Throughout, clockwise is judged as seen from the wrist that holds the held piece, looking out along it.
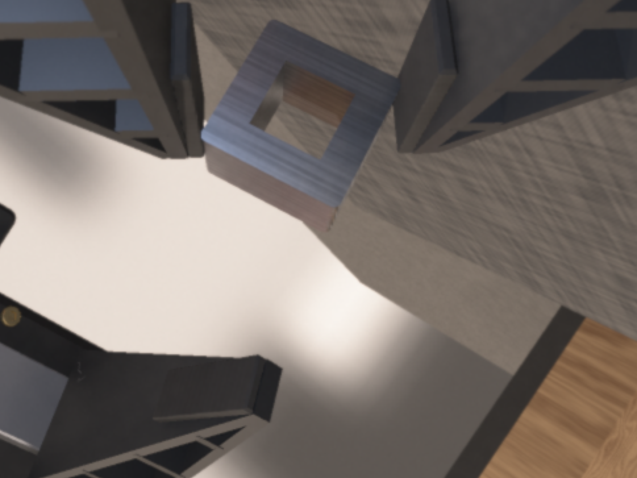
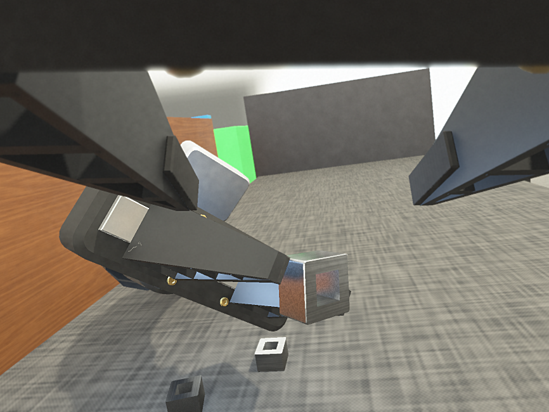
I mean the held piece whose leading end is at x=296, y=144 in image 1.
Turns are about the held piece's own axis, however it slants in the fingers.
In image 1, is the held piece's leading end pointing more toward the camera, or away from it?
away
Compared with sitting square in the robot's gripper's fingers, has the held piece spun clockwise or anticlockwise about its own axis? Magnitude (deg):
30° clockwise
